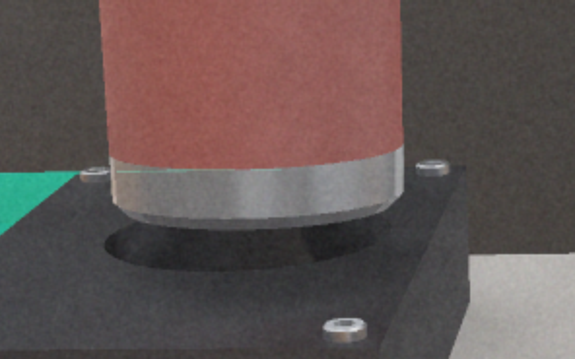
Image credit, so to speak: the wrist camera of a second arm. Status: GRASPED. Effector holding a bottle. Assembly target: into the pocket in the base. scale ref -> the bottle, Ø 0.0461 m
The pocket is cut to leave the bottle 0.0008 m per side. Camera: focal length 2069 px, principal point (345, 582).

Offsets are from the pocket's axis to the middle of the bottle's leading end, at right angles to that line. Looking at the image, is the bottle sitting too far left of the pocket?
No
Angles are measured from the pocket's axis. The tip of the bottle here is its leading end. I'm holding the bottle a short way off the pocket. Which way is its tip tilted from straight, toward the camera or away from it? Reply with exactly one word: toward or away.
toward
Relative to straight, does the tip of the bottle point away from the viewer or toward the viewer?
toward
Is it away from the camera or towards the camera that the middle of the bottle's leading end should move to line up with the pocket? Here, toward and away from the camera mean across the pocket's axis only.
Away
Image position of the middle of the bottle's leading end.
(258, 206)
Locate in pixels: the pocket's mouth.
(247, 234)
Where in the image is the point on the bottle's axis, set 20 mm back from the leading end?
(253, 77)
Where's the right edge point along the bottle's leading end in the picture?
(390, 201)
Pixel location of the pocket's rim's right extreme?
(390, 224)
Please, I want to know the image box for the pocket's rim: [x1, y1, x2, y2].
[105, 201, 391, 271]
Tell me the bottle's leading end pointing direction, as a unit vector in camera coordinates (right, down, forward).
[0.03, 0.94, 0.34]
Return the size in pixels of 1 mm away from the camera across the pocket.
1.4
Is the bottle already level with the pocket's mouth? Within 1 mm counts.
No
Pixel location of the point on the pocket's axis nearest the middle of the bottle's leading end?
(244, 190)
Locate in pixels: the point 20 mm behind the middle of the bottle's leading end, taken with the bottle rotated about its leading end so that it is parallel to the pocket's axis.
(249, 78)
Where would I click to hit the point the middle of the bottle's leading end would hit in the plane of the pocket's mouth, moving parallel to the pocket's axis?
(261, 251)
